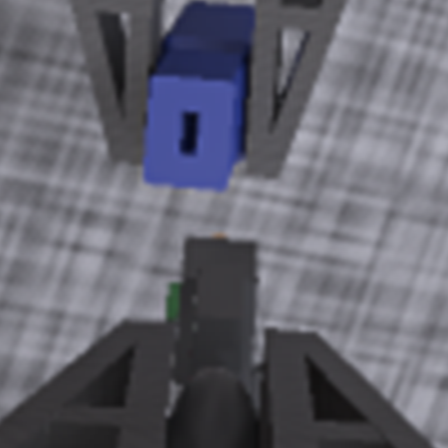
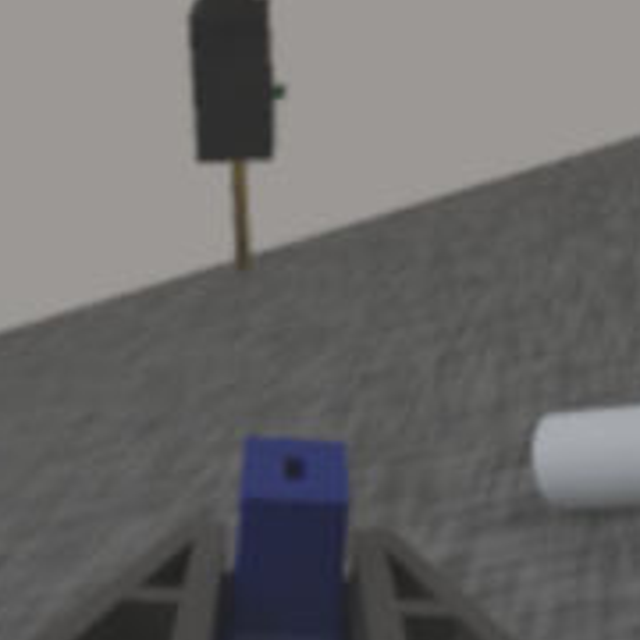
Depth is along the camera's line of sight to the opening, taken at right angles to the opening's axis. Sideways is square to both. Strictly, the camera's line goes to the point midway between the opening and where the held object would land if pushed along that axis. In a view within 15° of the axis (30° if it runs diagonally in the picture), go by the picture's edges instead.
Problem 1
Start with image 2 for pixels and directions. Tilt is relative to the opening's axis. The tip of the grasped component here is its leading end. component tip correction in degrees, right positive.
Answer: -6

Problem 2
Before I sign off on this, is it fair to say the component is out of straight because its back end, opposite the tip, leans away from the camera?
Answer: No

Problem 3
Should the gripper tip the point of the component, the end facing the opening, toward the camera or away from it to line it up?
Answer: Toward the camera

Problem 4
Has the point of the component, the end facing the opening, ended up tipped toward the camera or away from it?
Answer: Away from it

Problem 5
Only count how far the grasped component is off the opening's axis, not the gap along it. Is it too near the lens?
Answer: No

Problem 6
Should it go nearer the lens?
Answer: Yes

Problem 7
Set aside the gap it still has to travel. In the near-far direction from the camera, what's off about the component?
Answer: It's too far from the camera.

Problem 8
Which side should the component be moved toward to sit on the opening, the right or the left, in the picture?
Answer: right

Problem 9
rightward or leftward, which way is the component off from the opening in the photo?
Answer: leftward
